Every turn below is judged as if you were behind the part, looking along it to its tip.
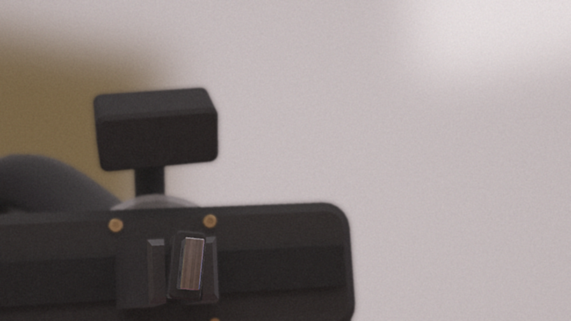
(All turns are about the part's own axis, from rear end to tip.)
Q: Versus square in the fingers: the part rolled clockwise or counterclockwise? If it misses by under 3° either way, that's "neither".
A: counterclockwise
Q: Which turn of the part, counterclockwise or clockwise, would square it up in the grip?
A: clockwise
